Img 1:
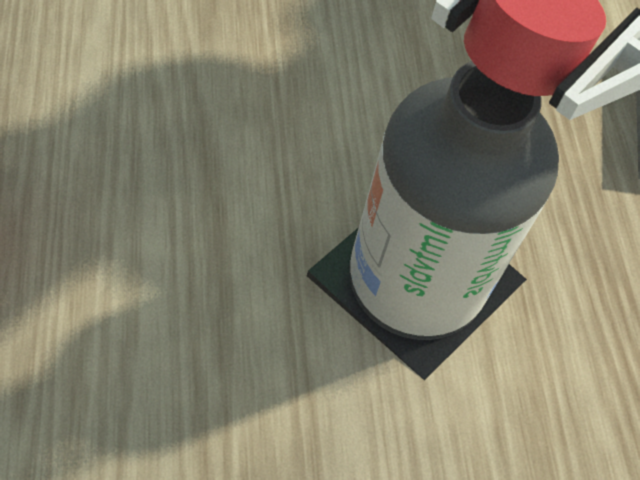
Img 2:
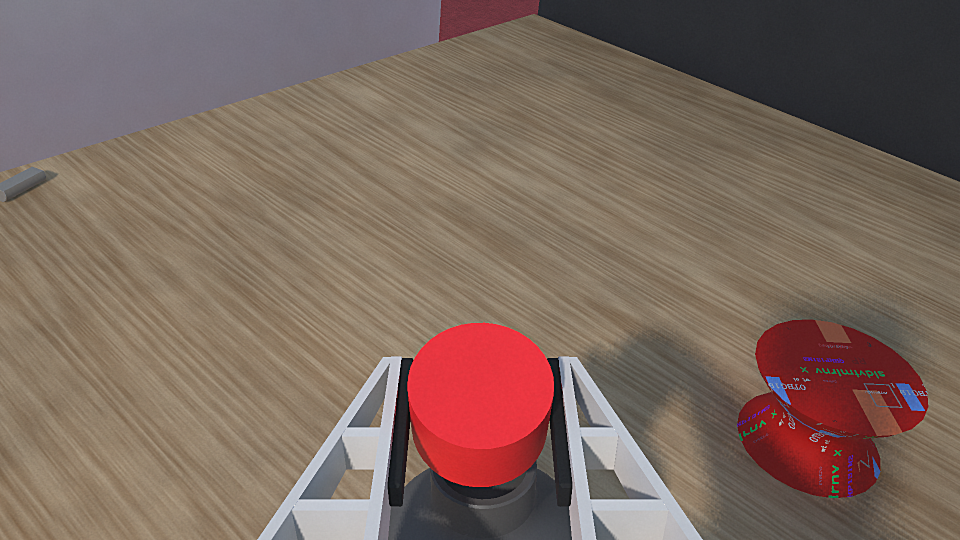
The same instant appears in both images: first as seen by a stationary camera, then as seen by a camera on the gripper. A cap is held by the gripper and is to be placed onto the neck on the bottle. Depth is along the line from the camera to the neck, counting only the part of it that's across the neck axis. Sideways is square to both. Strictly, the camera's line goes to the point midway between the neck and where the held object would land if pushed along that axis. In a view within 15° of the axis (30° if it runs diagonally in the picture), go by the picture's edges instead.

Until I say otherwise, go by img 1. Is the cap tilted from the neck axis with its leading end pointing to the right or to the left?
left

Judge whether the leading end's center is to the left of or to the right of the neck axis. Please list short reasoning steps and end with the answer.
Leading end at [518, 56], neck at [496, 93]
Gap along the axis ≈ 14.4 mm
Pushed straight on, it lands at [503, 91]
Its miss has a component of 5.4 px to the right
Scale that way ≈ 3.94 px/mm
Offset = 5.4 / 3.94 = 1.4 mm
Final answer: right

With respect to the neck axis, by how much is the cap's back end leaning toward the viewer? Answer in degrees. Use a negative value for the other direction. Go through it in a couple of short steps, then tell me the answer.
If it were straight, the cap would be seen about 42° from end-on
It's seen about 57° from end-on
Its back end leans 57 - 42 = 15° away from the viewer, so its leading end points toward the viewer
Final answer: -15

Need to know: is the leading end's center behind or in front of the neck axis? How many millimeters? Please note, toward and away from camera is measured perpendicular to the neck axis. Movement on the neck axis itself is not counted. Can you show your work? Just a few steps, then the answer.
Img 1: leading end at [518, 56], neck at [496, 93]
Img 2: leading end at [479, 424], neck at [483, 463]
Let g be the gap along the axis, d the offset away from img 1's camera, and s the offset to the right in img 1
s ≈ 1.4 mm
In img 1 it looks 10.3 mm out along the axis: 0.64 g + 0.77 d = 10.3
In img 2 it looks 8.1 mm out along the axis: 0.65 g - 0.72 d - 0.24 s = 8.1
Solving: g = 14.5 mm, d = 1.3 mm
Final answer: behind, 1.3 mm
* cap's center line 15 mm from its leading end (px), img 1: [545, 6]
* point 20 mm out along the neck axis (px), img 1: [518, 42]
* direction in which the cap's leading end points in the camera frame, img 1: [-0.25, 0.62, 0.74]
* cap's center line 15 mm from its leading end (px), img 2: [480, 386]
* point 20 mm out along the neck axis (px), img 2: [483, 399]
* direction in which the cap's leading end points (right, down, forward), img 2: [-0.02, 0.63, 0.78]
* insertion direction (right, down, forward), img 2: [0.00, 0.81, 0.59]
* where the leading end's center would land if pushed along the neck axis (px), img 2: [479, 469]
